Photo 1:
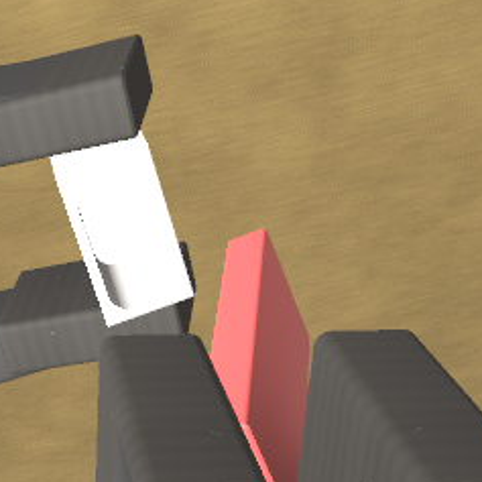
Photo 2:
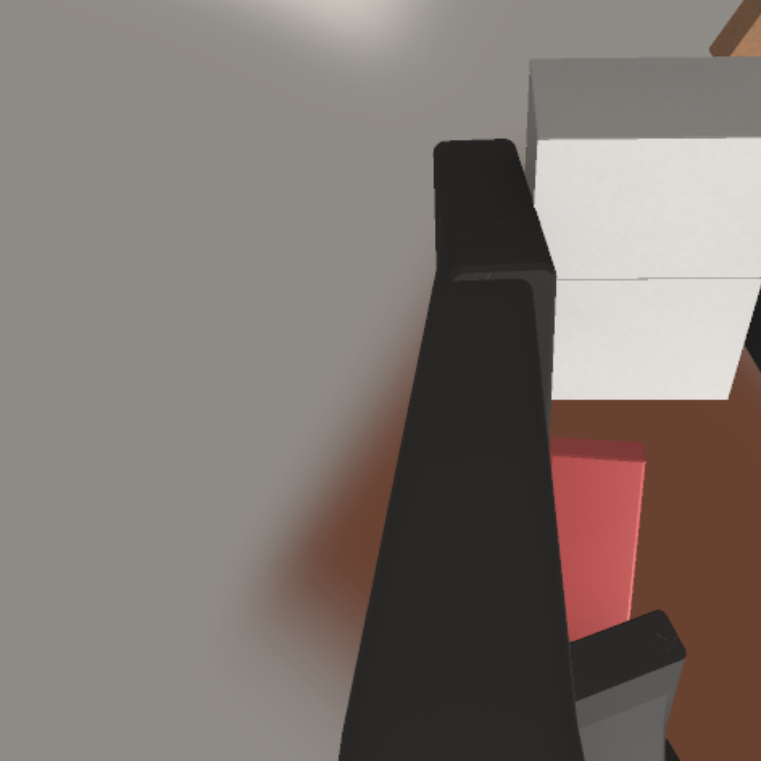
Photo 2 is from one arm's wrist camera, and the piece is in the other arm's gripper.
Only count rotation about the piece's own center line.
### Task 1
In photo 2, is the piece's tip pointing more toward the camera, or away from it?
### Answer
Toward

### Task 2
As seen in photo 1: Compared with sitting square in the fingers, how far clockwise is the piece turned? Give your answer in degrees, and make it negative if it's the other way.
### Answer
-27

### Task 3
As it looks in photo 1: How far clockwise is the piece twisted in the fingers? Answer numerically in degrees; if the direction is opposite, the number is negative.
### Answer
-27

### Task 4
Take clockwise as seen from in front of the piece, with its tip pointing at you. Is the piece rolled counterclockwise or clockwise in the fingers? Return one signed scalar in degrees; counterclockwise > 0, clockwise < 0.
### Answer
-27

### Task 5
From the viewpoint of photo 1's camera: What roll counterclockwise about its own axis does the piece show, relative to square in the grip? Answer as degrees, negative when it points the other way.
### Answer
27
